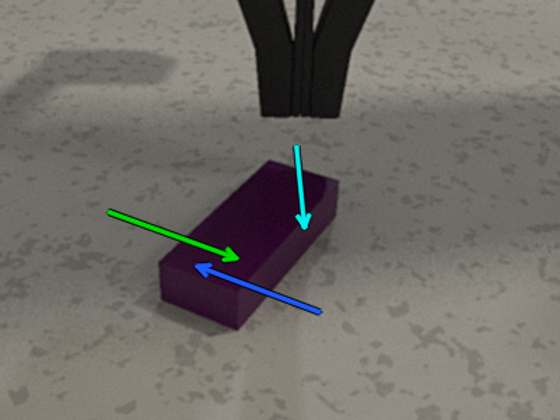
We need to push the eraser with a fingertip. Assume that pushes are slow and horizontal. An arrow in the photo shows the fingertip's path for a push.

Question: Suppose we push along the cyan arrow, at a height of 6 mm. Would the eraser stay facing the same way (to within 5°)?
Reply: No.
